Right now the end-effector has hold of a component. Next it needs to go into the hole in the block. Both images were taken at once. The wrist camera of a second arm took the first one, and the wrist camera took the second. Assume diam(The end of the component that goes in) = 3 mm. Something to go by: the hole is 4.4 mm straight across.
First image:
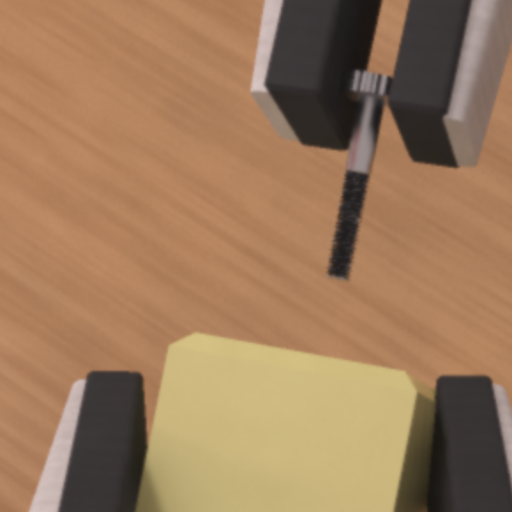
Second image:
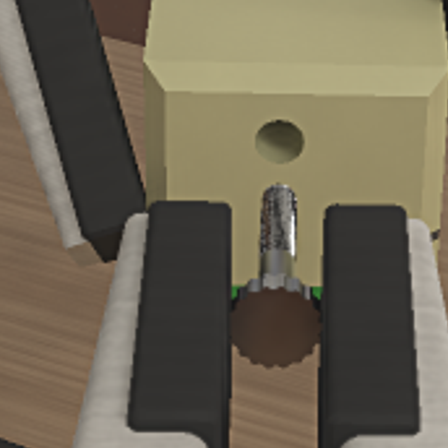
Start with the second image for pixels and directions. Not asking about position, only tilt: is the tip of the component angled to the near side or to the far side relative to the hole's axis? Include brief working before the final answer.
If it were straight, the component would be seen about 30° from end-on
It's seen about 27° from end-on
Its back end leans 30 - 27 = 3° to the near side, so its tip points to the far side
Answer: Far side

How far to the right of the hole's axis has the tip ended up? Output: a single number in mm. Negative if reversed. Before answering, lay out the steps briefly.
Tip at [279, 198], hole at [279, 142]
Gap along the axis ≈ 8.8 mm
Pushed straight in, it lands at [280, 148]
Its miss has a component of 0.7 px right
Scale that way ≈ 11.39 px/mm
Offset = 0.7 / 11.39 = 0.1 mm
Answer: 0.1

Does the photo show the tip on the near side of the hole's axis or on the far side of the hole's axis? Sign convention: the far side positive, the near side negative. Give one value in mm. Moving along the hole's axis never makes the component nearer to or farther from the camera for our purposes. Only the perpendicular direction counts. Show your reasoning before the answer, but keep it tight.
The second image: tip at [279, 198], hole at [279, 142]
The first image: tip at [337, 279], hole at [320, 358]
Let g be the gap along the axis, d the offset away from the second image's camera, and s the offset to the right in the second image
s ≈ 0.1 mm
In the second image it looks 4.8 mm out along the axis: 0.48 g + 0.88 d = 4.8
In the first image it looks 8.7 mm out along the axis: 1.0 g - 0.06 d - 0.01 s = 8.7
Solving: g = 8.7 mm, d = 0.7 mm
Answer: 0.7
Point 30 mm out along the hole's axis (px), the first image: [375, 85]
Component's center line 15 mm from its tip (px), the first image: [363, 141]
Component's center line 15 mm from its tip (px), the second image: [276, 285]
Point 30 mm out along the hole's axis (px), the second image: [276, 333]
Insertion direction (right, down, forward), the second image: [-0.01, -0.55, 0.84]
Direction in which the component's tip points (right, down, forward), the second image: [-0.01, -0.49, 0.87]
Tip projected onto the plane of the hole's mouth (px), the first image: [321, 359]
